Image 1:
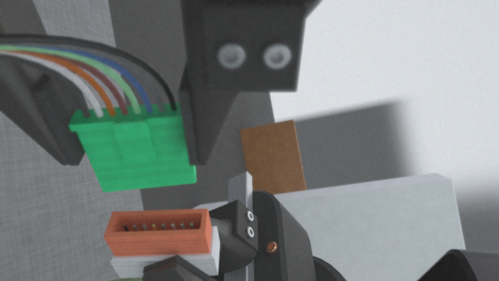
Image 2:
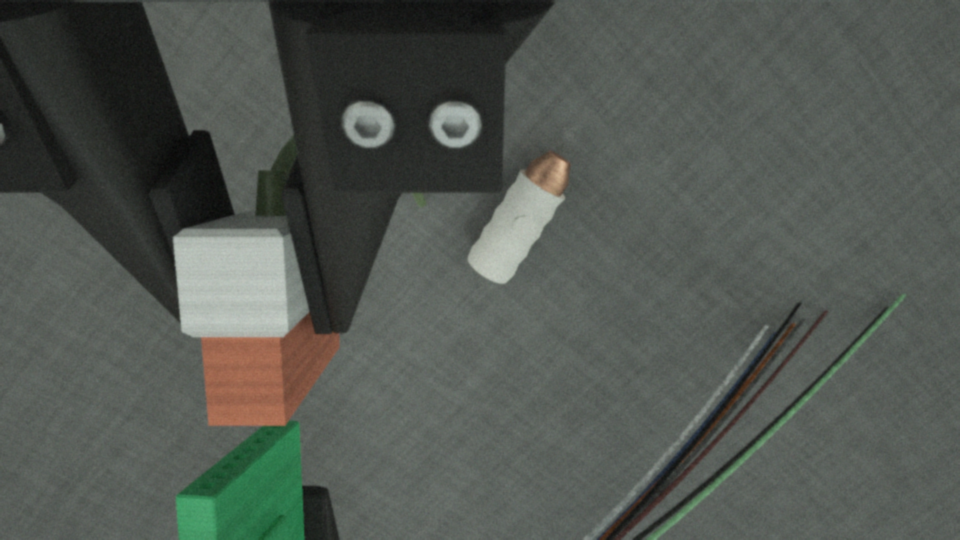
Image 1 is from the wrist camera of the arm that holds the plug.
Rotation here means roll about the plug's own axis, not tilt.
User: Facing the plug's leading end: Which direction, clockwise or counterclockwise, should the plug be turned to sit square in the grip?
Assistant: counterclockwise
